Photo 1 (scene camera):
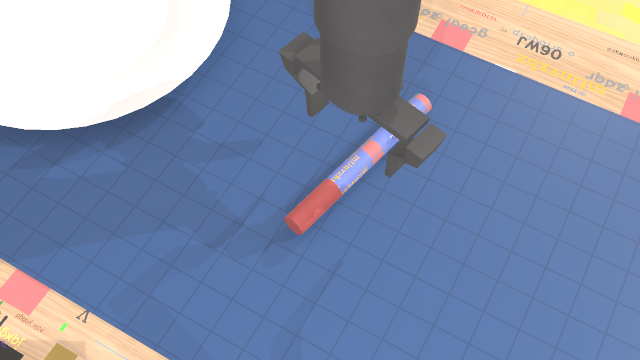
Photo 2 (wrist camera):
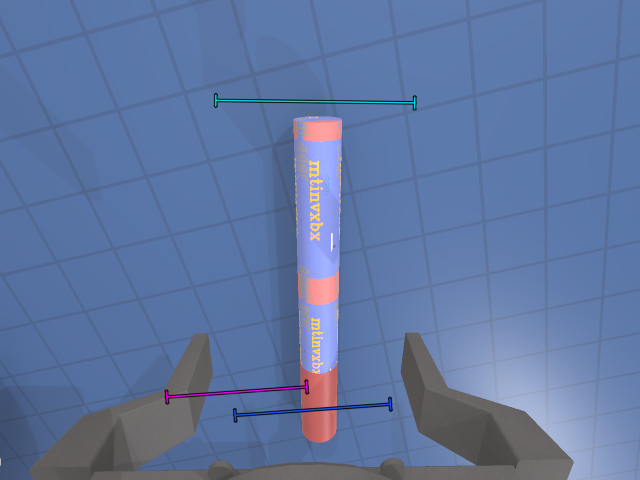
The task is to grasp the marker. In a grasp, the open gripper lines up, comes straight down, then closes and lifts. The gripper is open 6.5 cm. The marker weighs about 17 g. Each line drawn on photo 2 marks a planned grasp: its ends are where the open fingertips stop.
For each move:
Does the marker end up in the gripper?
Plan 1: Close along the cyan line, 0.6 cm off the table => Yes.
